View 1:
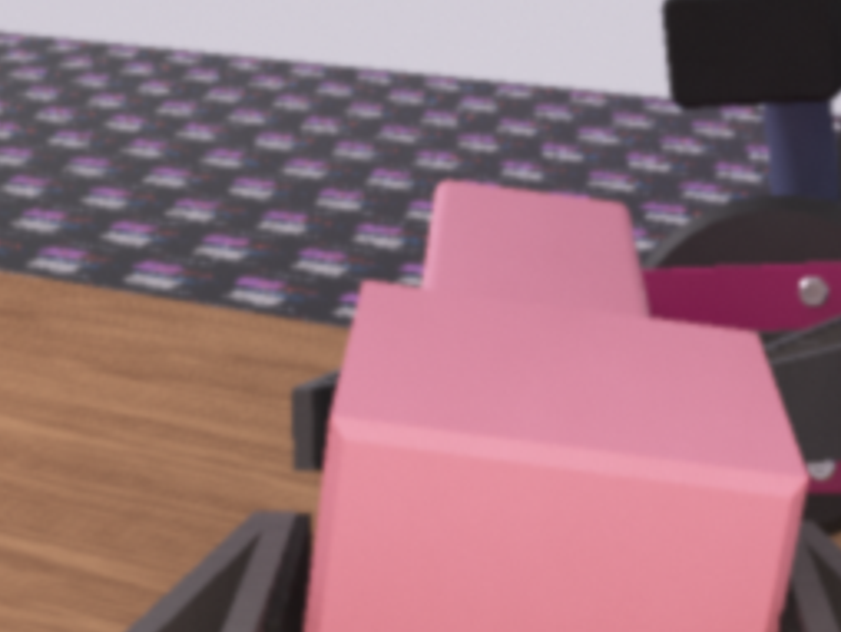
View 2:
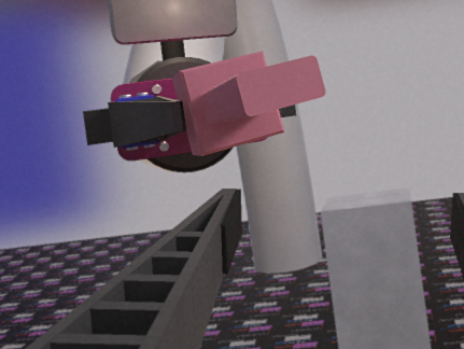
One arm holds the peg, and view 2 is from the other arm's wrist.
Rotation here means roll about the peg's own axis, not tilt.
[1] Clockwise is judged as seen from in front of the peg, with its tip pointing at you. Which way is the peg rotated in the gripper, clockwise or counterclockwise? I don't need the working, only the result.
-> Counterclockwise

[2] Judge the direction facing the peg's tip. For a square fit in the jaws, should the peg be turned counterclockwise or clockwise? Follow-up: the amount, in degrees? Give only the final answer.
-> Clockwise, 7°

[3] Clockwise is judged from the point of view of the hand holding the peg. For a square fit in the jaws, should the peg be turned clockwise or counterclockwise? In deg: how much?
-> Counterclockwise, 7°
